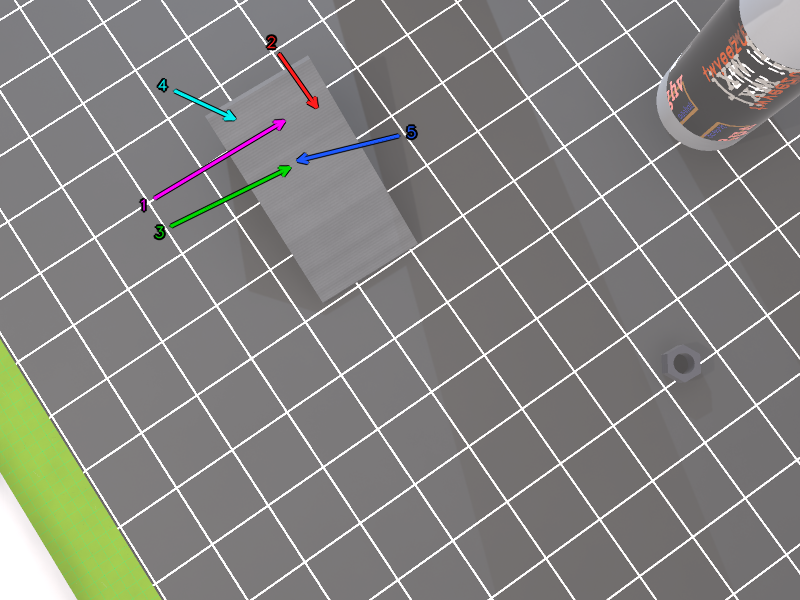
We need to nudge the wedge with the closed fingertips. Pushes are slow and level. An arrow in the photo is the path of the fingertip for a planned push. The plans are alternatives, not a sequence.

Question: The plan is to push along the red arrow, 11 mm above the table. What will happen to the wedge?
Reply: It slides, and turns clockwise by about 10° (seen from above).

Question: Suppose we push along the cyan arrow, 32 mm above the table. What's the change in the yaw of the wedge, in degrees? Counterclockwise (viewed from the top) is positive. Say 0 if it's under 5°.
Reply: 0

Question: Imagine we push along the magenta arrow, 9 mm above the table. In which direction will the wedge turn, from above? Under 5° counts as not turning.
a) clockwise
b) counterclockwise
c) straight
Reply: a
